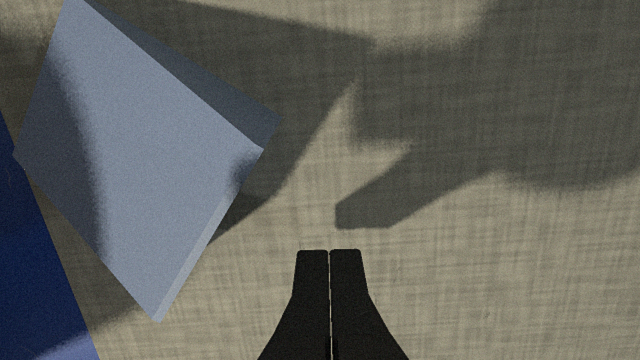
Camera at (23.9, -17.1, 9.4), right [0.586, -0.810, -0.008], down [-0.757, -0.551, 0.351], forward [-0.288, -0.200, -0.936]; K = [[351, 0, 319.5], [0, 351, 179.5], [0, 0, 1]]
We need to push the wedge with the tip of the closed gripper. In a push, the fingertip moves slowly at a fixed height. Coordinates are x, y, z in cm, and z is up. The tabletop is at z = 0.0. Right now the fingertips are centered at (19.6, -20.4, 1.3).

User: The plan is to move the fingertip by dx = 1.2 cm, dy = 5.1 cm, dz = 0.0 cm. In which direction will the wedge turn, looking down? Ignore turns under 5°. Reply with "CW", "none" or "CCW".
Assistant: CCW

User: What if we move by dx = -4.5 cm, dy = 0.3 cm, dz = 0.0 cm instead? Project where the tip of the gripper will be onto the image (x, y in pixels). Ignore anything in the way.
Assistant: (233, 358)

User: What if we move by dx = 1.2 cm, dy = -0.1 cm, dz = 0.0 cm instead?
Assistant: (359, 231)

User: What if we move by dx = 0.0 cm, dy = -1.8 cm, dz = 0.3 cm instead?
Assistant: (382, 303)
